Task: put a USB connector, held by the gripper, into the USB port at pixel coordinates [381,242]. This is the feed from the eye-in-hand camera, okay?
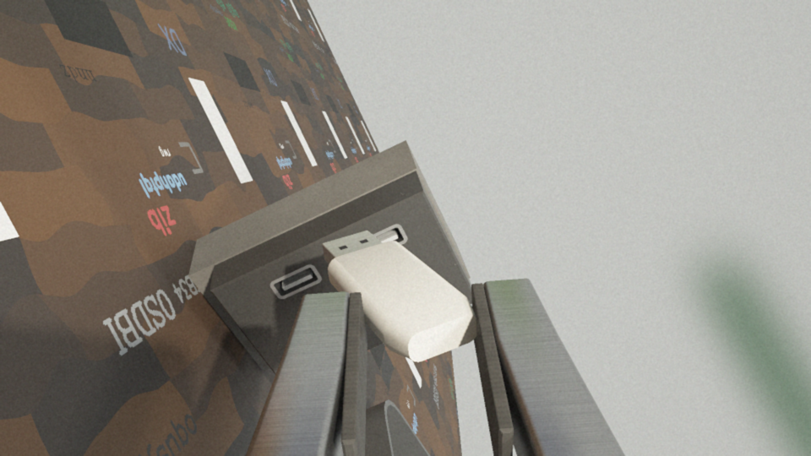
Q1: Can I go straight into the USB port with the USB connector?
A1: Not yet. Swing the USB connector's tail end 18.4° left and 6.5° away from the camera, pivoting on its tip. Roll it 20.0° counterclockwise, as seen from its tail end. Shift the USB connector 9 mm right and 20 mm away from the camera. Then slide it straight in.
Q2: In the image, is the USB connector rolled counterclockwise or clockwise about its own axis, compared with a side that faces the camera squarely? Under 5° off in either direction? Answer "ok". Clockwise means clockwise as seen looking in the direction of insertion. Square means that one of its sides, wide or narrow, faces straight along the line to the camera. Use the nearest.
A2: Clockwise
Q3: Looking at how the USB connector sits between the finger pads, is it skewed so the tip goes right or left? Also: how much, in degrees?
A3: 24.6° left
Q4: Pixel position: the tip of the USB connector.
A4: (346, 244)
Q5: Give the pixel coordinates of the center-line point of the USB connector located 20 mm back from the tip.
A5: (379, 276)
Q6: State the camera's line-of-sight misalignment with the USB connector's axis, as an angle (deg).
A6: 29.7
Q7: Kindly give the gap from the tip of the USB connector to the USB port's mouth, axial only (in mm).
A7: 30
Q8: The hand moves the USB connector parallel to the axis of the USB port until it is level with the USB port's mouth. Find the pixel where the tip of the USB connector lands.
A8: (338, 188)
